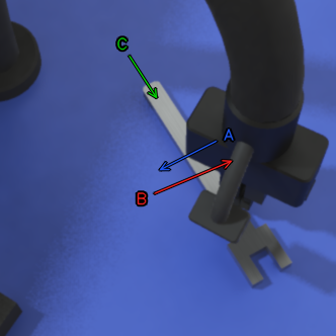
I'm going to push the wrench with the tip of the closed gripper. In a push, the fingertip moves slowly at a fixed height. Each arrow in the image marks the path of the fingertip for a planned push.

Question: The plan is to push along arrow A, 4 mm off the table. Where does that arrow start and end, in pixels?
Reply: From (216, 141) to (160, 169)

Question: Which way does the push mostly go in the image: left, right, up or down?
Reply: left

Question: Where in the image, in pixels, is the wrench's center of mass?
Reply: (212, 184)

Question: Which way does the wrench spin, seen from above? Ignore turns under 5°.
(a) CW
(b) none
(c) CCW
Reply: c
